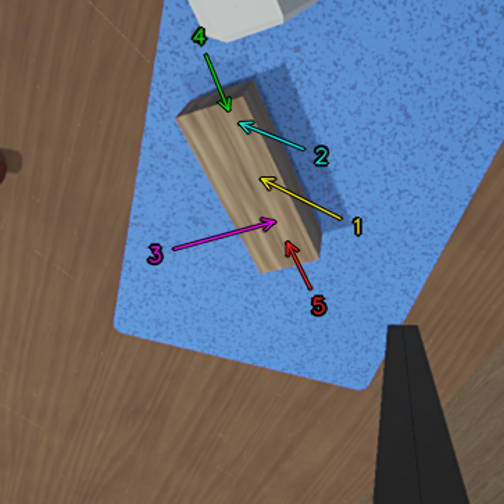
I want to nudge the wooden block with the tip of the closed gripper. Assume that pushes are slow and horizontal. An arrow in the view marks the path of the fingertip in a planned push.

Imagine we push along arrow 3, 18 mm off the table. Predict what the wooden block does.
It slides, and turns counterclockwise by about 25° (seen from above).
